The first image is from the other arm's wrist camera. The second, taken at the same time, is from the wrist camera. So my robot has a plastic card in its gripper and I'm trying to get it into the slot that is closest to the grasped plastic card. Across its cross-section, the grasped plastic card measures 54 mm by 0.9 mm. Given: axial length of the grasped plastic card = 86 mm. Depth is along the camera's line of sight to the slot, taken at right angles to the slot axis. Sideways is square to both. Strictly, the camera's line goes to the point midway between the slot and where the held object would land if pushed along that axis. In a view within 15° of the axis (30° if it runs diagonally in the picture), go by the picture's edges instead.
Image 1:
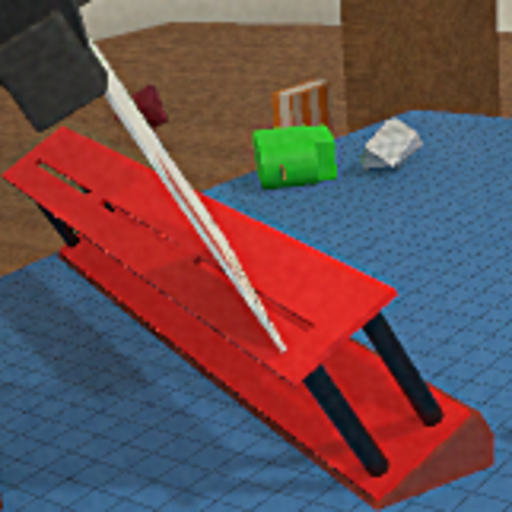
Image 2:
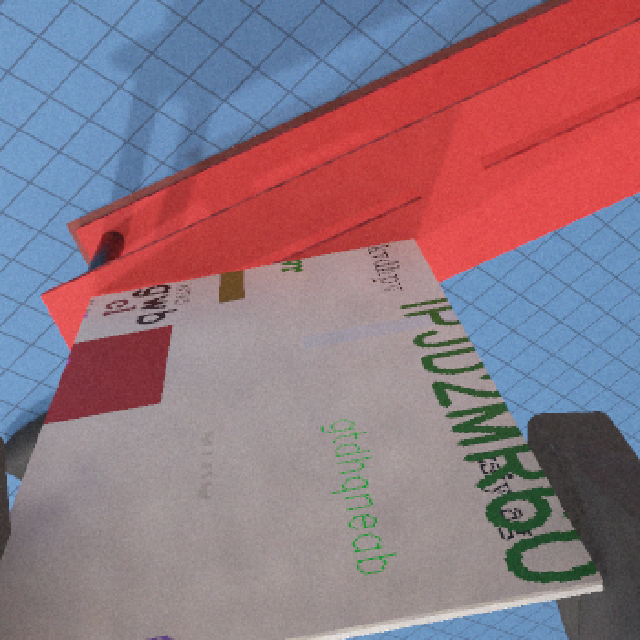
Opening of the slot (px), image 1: (247, 290)
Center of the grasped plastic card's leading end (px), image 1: (252, 291)
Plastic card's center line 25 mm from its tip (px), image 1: (189, 200)
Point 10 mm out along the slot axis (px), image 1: (223, 255)
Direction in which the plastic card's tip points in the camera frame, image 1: [0.39, 0.68, 0.63]
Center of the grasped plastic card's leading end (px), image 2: (253, 270)
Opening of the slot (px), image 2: (266, 262)
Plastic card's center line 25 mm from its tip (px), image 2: (256, 332)
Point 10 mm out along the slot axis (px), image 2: (268, 285)
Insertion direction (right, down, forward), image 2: [-0.03, -0.18, 0.98]
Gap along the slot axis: 0 mm
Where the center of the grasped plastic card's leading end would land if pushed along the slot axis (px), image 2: (253, 269)
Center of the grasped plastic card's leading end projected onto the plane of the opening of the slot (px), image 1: (253, 293)
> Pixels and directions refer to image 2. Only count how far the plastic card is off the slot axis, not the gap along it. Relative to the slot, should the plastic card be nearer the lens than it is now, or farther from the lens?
Nearer
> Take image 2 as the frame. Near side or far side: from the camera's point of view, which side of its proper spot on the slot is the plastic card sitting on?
Far side
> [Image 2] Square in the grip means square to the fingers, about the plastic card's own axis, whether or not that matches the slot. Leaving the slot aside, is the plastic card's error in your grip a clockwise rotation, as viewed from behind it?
No
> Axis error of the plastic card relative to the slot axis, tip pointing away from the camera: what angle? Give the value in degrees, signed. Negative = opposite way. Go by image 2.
0
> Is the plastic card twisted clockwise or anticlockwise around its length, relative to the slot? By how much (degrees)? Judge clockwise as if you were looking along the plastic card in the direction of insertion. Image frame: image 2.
15° clockwise
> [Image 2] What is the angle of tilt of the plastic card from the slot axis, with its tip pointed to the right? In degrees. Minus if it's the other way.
0
